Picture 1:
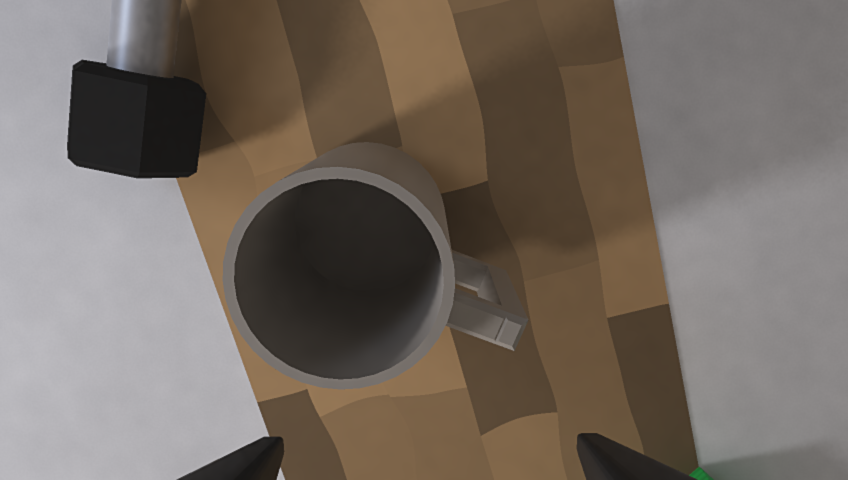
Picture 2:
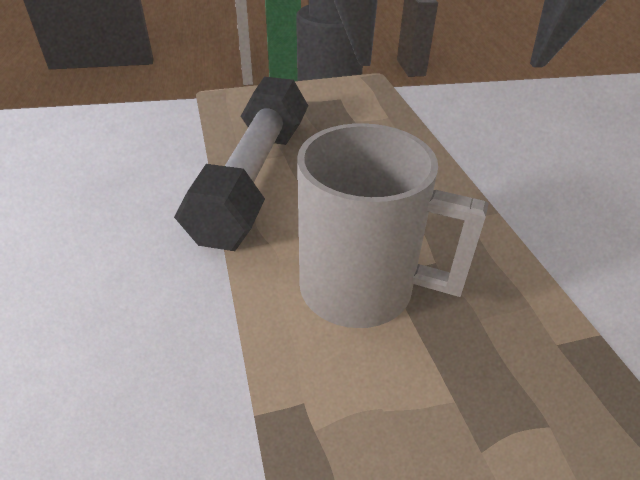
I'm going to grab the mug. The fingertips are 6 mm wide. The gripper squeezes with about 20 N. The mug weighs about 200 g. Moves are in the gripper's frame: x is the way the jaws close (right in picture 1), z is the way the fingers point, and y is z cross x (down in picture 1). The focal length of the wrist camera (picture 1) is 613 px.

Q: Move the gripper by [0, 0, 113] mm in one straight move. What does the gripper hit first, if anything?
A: The mug

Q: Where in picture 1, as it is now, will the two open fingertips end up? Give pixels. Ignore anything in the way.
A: [347, 288] and [509, 286]

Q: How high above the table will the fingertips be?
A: 38 mm

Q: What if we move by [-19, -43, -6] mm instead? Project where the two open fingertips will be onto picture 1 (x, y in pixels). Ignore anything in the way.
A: [163, 270] and [495, 266]
